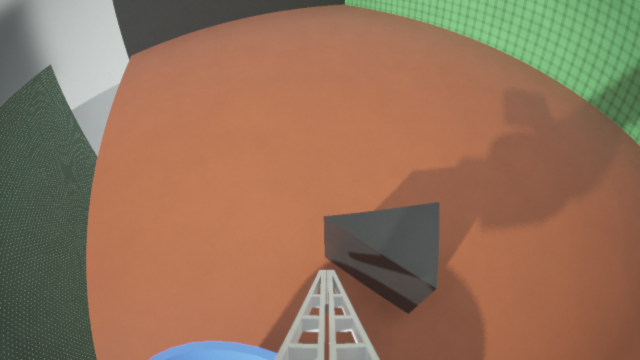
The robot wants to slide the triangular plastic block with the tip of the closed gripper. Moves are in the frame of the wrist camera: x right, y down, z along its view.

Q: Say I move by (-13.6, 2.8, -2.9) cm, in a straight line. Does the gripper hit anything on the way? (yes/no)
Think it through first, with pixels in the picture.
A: Path of the gripper's tip: (326, 274) to (78, 308)
Height above the table: 3.2 cm to 3.7 cm
Nothing is in the way.
Answer: no

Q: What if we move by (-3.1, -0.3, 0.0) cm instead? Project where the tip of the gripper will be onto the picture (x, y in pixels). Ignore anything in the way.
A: (258, 266)

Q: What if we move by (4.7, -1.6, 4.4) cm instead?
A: (399, 222)

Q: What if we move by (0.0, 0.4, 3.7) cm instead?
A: (325, 258)

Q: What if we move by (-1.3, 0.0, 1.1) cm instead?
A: (299, 266)

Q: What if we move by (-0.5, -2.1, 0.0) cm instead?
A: (316, 228)

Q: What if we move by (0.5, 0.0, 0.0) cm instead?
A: (337, 274)
